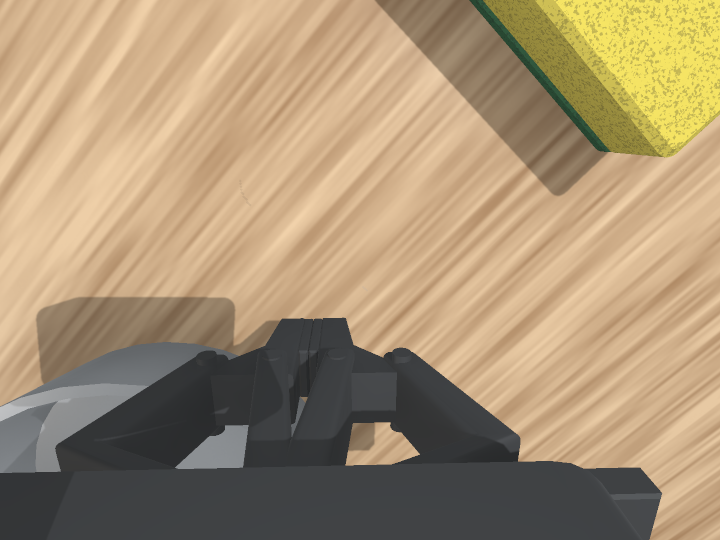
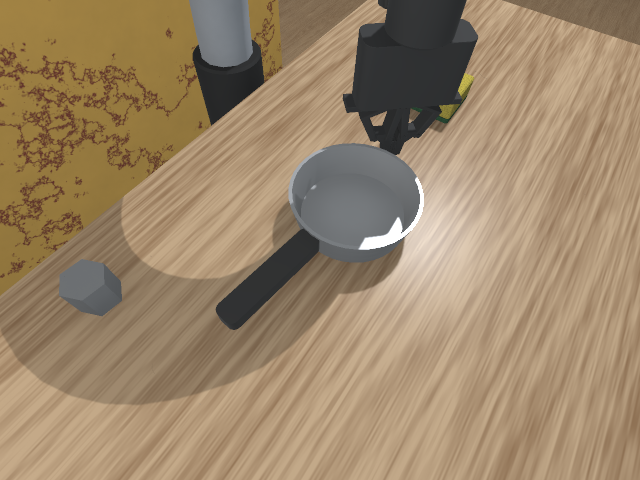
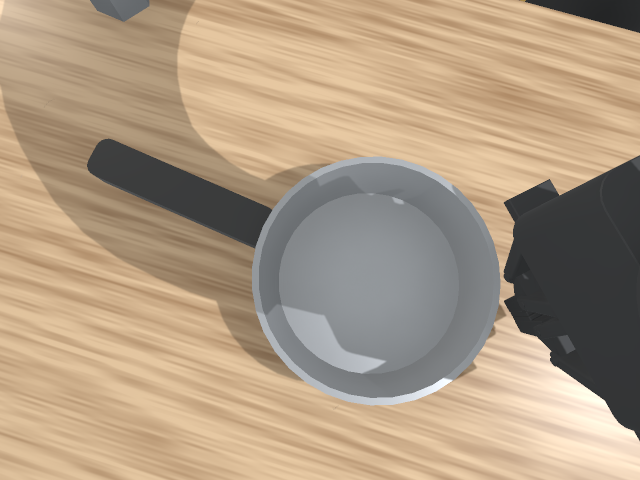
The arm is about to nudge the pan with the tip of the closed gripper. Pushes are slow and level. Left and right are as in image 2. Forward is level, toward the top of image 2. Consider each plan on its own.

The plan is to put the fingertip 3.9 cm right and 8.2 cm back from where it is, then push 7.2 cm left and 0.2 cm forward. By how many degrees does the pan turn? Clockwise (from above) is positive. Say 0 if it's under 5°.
0

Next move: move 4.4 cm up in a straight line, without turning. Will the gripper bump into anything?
No

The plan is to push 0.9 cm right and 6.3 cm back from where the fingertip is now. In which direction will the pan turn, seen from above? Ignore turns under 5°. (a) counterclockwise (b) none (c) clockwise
c

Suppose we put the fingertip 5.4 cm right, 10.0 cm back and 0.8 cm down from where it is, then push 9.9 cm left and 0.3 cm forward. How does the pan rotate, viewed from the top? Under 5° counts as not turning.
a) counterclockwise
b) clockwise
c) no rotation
b

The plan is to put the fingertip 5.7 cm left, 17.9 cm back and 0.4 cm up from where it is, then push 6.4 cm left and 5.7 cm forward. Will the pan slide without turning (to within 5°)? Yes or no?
No

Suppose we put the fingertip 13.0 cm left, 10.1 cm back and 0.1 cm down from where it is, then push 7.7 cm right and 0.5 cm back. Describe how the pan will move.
It slides, and turns counterclockwise by about 25° (seen from above).

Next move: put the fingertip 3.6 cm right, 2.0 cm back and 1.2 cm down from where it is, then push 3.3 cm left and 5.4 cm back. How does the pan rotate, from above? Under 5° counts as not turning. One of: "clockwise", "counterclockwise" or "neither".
clockwise

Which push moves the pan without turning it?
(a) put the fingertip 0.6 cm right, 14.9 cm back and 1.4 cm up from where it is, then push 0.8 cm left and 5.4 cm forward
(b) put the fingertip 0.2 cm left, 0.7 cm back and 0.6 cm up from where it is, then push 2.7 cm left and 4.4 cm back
(b)
